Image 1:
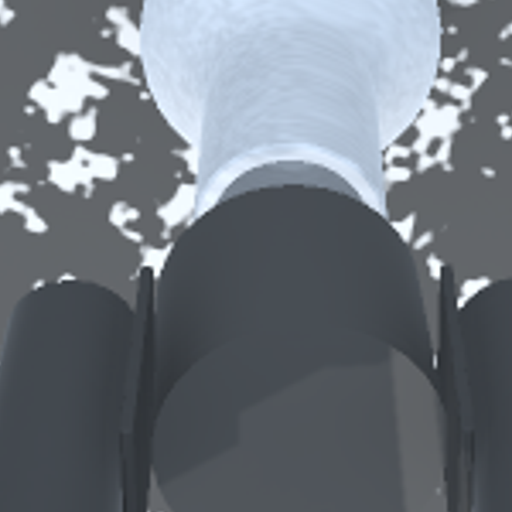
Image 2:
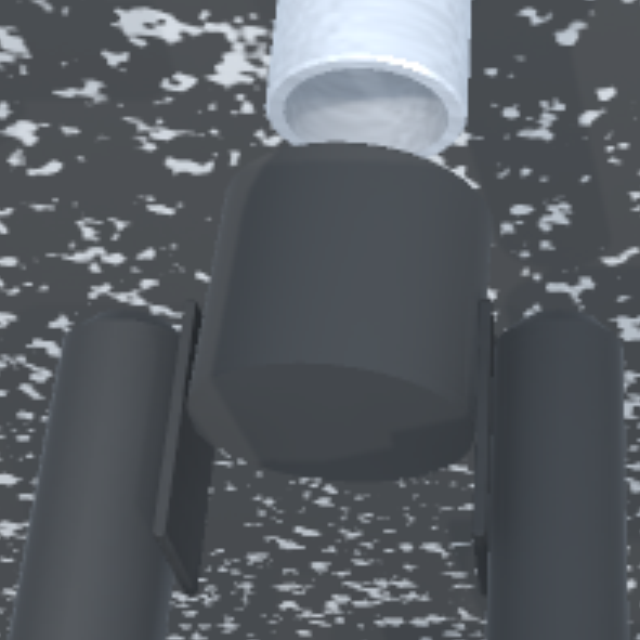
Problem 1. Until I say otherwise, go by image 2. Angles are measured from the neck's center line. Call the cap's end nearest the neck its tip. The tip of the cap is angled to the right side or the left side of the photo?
It is angled to the right side.
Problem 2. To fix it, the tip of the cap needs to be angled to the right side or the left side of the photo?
It needs to be angled to the left side.
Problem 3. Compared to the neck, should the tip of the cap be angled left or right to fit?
Left.
